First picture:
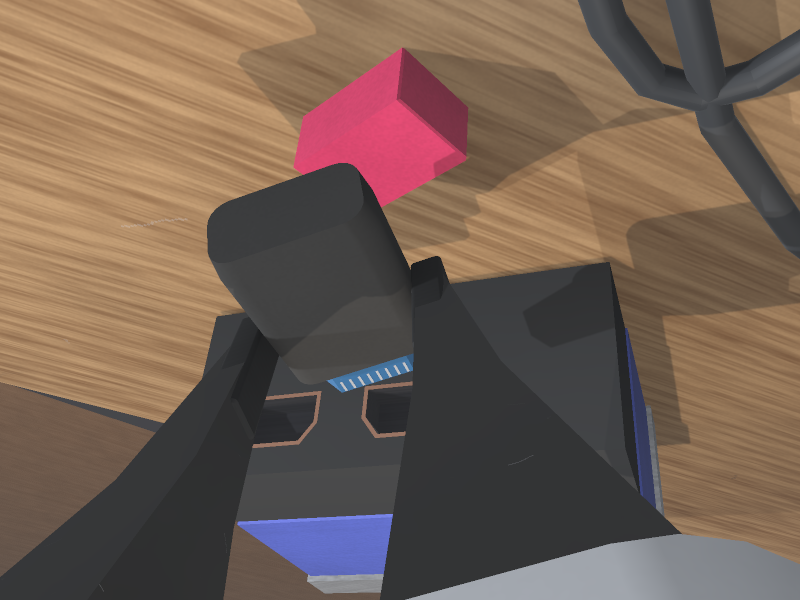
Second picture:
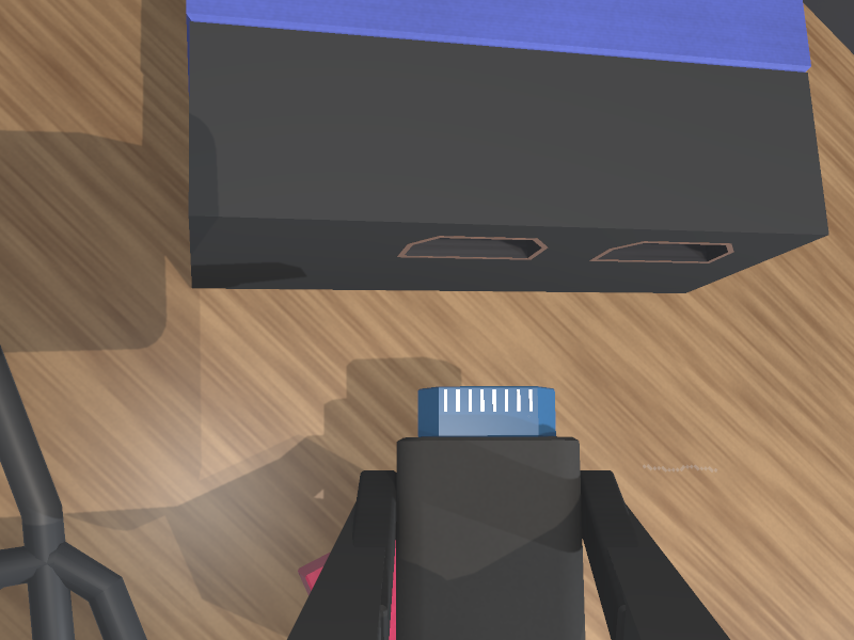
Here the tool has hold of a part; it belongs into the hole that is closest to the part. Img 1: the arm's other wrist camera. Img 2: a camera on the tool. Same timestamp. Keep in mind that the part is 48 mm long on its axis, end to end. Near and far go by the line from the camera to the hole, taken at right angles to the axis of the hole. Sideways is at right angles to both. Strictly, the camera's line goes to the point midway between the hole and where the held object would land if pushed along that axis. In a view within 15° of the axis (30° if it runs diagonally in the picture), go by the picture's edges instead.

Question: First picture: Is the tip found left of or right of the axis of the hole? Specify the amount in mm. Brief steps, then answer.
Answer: Tip at [374, 359], hole at [411, 407]
Gap along the axis ≈ 24.6 mm
Pushed straight in, it lands at [411, 411]
Its miss has a component of 2.0 px left
Scale that way ≈ 4.27 px/mm
Offset = 2.0 / 4.27 = 0.5 mm
Answer: Left, 0.5 mm
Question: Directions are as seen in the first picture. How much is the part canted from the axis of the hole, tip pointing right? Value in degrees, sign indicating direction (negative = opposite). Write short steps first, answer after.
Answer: Tip at [374, 359]
30 mm back along its center line: [322, 275]
If it were straight, that would be at [316, 279]
The difference has a component of 7.2 px right
At about 5.45 px/mm, that's 7.2 / 5.45 = 1.3 mm
Its back end leans asin(1.3 / 30) = 2° that way, so its tip points left
Answer: -2
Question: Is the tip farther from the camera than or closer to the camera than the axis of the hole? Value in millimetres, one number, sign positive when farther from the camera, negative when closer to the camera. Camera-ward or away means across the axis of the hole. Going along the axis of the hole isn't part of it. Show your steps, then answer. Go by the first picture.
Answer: The first picture: tip at [374, 359], hole at [411, 407]
The second picture: tip at [485, 389], hole at [476, 248]
Let g be the gap along the axis, d the offset away from the first picture's camera, and s the offset to the right in the first picture
s ≈ -0.5 mm
In the first picture it looks 12.8 mm out along the axis: 0.55 g + 0.84 d = 12.8
In the second picture it looks 23.5 mm out along the axis: 0.97 g + 0.24 d + 0.08 s = 23.5
Solving: g = 24.5 mm, d = -0.8 mm
Answer: -0.8
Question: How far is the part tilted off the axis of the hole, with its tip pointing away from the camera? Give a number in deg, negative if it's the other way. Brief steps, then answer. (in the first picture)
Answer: Tip at [374, 359]
30 mm back along its center line: [322, 275]
If it were straight, that would be at [316, 279]
The difference has a component of 0.1 px farther from the camera
At about 3.93 px/mm, that's 0.1 / 3.93 = 0.0 mm
Its back end leans asin(0.0 / 30) = 0° that way
Answer: 0
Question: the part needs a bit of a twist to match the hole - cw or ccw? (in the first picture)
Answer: cw
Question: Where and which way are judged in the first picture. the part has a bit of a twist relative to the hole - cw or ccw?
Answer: ccw
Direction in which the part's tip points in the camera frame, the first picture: [0.29, 0.58, 0.76]
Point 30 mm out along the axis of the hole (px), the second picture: [486, 422]
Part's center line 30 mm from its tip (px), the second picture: [488, 574]
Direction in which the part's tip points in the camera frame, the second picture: [0.00, -0.99, 0.17]
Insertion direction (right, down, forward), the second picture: [-0.04, -0.98, 0.18]
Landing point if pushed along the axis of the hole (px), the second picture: [477, 246]
